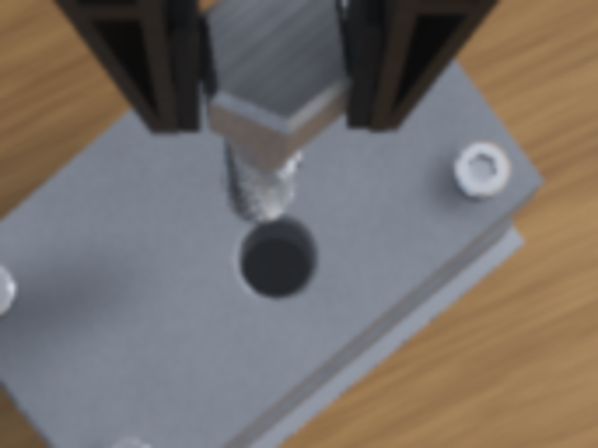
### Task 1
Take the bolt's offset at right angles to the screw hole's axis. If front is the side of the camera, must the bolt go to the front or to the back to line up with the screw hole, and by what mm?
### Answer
To the front, 4.2 mm.

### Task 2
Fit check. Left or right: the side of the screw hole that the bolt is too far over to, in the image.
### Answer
Left

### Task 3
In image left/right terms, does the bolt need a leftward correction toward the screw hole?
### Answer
No

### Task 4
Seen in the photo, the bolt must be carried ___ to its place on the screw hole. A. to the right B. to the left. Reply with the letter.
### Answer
A

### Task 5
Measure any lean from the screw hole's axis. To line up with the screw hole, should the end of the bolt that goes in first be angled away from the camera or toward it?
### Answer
away

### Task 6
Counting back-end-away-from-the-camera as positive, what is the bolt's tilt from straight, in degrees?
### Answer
5 degrees

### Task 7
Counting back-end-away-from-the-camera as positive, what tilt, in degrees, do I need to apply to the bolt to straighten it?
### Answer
-5 degrees

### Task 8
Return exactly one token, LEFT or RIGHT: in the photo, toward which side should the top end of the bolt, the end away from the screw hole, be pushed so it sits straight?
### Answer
LEFT

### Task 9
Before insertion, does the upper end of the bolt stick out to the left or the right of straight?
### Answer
right
